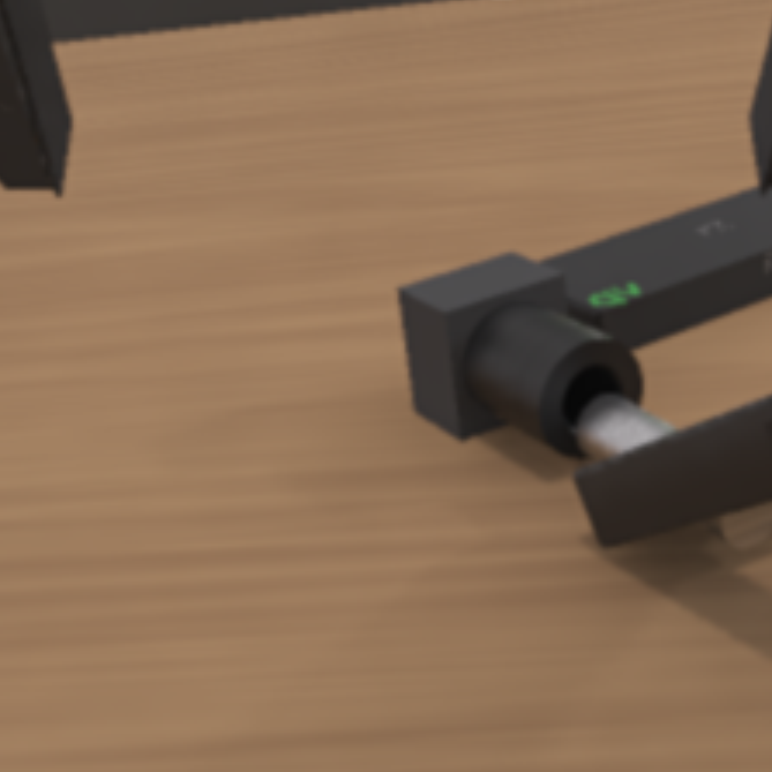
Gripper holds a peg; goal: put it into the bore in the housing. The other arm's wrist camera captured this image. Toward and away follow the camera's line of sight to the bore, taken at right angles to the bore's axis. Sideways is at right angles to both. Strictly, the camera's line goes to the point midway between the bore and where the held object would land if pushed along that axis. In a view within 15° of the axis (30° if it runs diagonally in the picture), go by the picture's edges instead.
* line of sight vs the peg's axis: 41 deg
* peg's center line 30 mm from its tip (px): x=725, y=497
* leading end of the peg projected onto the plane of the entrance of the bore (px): x=593, y=419
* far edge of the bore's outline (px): x=614, y=411
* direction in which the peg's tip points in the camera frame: [-0.46, -0.27, 0.85]
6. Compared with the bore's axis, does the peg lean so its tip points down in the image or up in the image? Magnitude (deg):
up, 1 deg
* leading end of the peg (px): x=604, y=426
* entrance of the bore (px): x=592, y=399
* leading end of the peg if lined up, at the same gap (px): x=604, y=405
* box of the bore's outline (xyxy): [564, 367, 620, 431]
